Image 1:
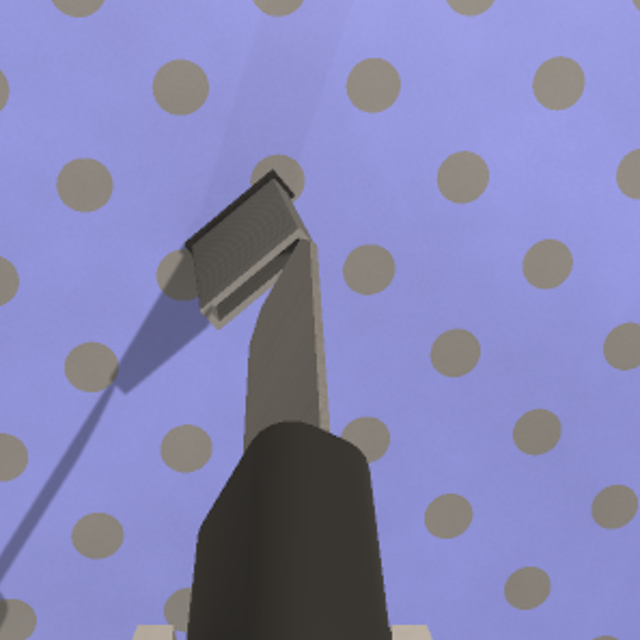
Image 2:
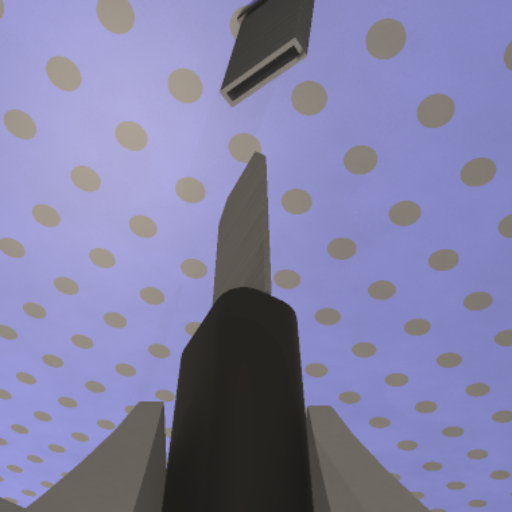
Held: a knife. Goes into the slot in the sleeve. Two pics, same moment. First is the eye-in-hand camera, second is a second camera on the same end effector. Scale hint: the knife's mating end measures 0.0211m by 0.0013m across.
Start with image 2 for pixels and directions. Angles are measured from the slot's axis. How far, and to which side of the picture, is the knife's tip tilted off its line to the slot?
5° to the left

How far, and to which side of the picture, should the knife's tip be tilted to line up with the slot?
5° to the right

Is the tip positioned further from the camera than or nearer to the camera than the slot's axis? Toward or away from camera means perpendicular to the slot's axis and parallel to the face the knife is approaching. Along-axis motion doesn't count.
further

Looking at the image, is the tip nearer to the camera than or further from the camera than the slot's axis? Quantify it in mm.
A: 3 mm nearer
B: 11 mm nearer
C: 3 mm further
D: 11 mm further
D

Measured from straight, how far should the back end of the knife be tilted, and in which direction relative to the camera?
9°, away from the camera

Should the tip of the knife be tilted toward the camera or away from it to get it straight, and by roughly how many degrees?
Toward the camera, 9°

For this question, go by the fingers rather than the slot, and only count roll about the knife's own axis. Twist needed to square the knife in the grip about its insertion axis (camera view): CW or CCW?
CCW

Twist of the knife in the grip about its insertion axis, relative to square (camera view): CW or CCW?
CW

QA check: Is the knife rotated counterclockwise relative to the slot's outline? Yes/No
Yes
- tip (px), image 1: (282, 274)
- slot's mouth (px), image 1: (258, 279)
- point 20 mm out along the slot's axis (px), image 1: (269, 313)
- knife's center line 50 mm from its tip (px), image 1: (282, 447)
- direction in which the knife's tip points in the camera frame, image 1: [0.00, -0.37, 0.93]
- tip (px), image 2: (241, 176)
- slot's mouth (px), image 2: (261, 74)
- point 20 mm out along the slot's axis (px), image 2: (253, 113)
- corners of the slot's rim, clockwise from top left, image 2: (226, 92), (293, 45), (300, 54), (232, 101)
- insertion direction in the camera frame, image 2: [0.12, -0.77, 0.63]
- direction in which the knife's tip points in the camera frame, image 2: [0.00, -0.68, 0.73]
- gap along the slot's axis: 31 mm
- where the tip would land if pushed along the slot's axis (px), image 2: (256, 111)
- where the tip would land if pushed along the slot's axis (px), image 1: (263, 226)

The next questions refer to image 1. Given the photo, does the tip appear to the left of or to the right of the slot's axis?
right
